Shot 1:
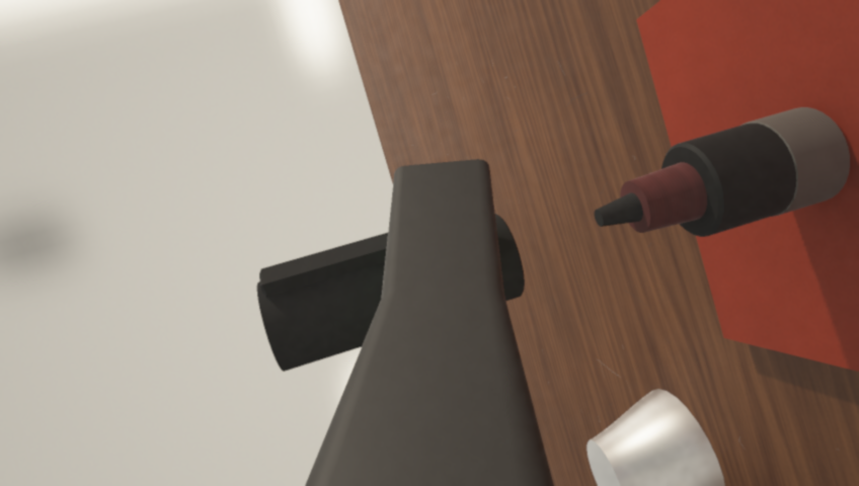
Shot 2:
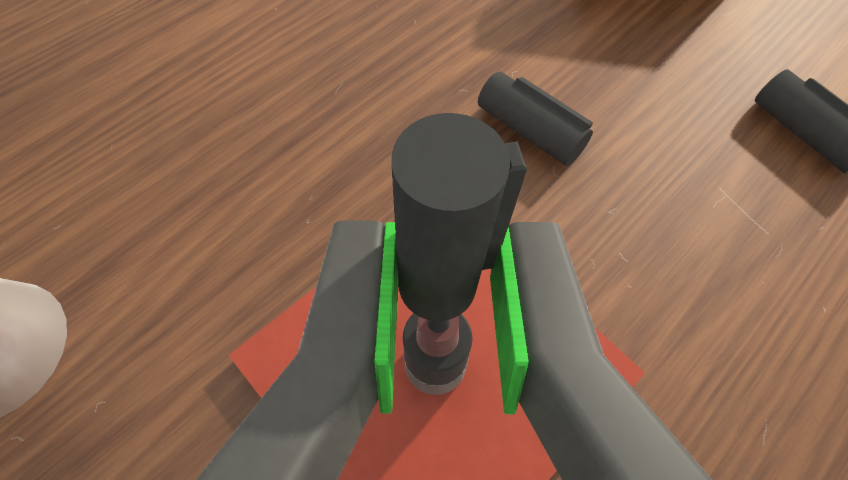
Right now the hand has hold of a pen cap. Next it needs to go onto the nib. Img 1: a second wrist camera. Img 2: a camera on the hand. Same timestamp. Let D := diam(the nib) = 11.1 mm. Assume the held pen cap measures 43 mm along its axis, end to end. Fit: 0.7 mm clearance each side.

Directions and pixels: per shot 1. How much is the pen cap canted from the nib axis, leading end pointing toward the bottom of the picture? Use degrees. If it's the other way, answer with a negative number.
0
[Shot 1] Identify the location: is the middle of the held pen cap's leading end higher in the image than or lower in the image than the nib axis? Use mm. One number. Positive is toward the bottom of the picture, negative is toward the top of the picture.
+2
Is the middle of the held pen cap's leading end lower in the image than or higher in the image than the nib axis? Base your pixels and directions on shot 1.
lower
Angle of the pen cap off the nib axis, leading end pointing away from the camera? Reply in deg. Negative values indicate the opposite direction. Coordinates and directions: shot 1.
+1
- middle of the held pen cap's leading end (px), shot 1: [507, 254]
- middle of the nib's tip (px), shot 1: [598, 218]
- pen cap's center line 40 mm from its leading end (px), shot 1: [287, 321]
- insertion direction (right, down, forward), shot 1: [0.95, -0.28, 0.13]
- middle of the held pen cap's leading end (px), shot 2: [437, 284]
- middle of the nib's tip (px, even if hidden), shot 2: [439, 311]
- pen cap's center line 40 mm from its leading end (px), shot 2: [449, 170]
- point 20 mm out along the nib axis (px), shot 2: [442, 275]
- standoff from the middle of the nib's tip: 19 mm
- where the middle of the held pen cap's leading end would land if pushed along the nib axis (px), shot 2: [435, 316]
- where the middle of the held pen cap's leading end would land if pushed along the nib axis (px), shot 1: [601, 226]
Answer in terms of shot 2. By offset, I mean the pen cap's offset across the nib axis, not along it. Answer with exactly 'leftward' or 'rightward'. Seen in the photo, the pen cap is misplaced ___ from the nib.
leftward
